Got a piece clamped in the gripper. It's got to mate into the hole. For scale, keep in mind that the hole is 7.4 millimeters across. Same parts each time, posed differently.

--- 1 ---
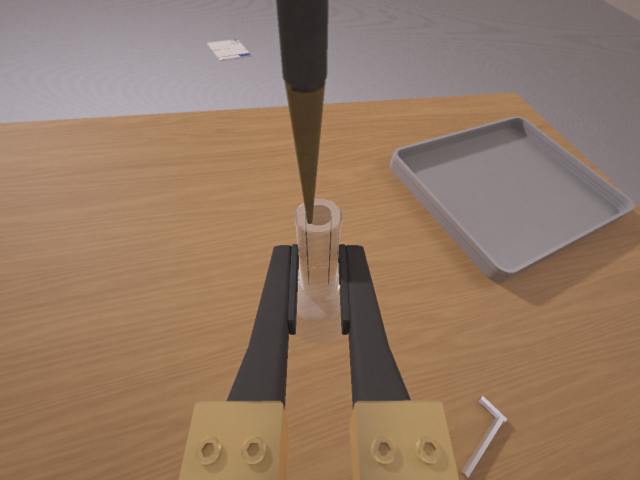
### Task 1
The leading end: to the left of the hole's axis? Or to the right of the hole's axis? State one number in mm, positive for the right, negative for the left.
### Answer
-2

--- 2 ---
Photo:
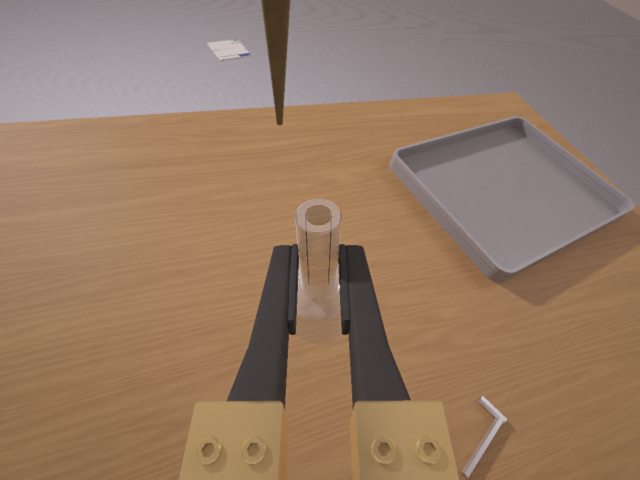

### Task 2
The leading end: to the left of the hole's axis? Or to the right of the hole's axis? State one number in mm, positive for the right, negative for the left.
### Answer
-8

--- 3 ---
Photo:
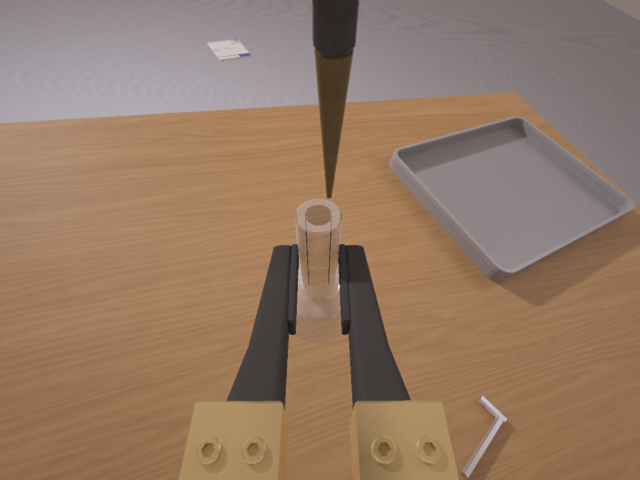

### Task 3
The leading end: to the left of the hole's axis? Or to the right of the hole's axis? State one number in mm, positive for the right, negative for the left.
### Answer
3

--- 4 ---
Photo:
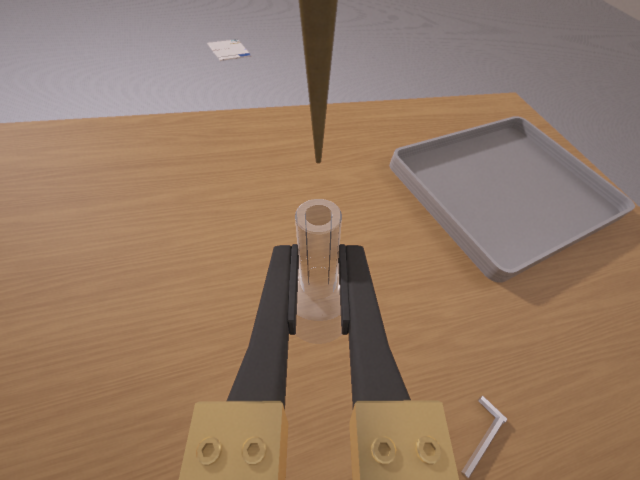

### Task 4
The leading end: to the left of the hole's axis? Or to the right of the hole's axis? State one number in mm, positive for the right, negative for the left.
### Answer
0

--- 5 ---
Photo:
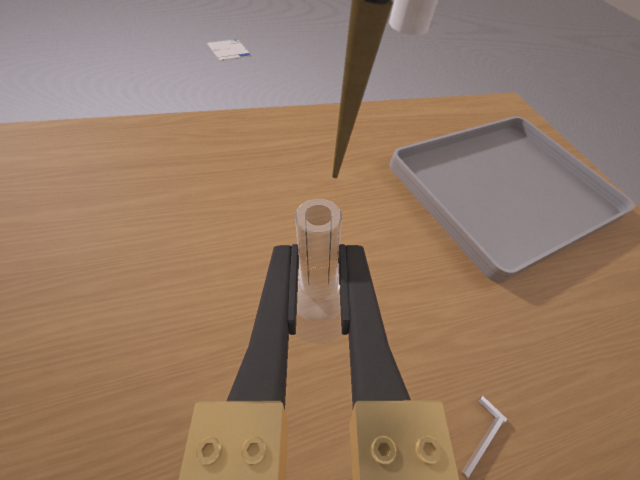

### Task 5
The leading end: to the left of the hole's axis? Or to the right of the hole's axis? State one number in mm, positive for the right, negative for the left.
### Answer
4
